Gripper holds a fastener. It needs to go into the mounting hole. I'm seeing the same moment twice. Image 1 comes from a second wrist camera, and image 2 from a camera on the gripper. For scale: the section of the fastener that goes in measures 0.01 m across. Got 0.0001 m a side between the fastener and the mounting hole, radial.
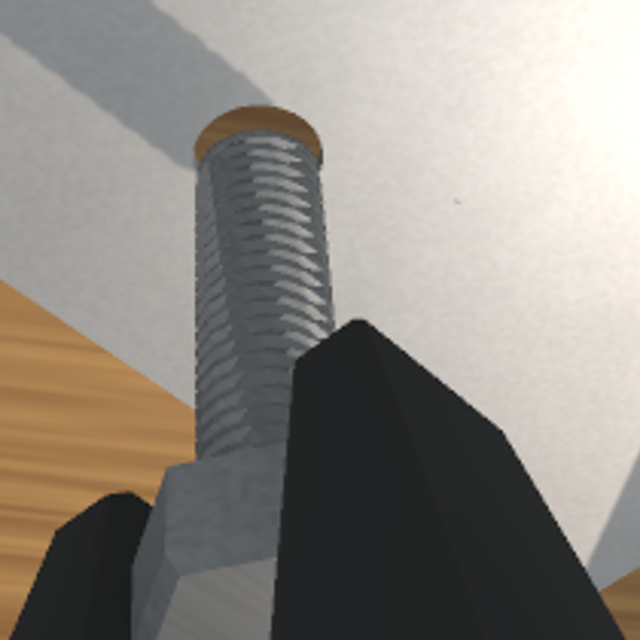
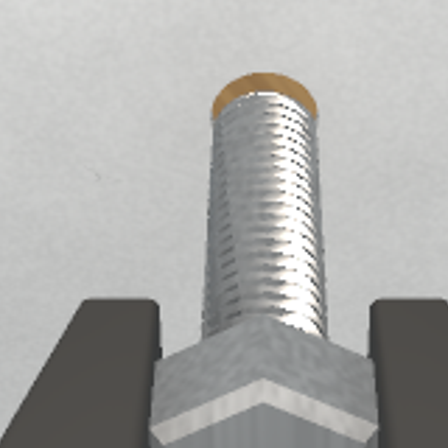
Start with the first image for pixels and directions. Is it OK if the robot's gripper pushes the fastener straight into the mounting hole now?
Yes. It's lined up and straight, so slide it straight in.
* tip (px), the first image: (258, 176)
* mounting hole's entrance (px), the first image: (258, 157)
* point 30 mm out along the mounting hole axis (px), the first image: (269, 445)
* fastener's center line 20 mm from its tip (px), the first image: (266, 361)
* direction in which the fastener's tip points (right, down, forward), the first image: [-0.03, -0.58, 0.82]
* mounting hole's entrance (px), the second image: (264, 117)
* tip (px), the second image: (264, 132)
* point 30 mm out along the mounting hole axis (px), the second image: (264, 338)
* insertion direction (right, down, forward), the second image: [0.00, -0.51, 0.86]
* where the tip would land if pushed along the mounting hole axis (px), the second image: (264, 117)
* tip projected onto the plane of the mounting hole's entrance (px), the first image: (258, 157)
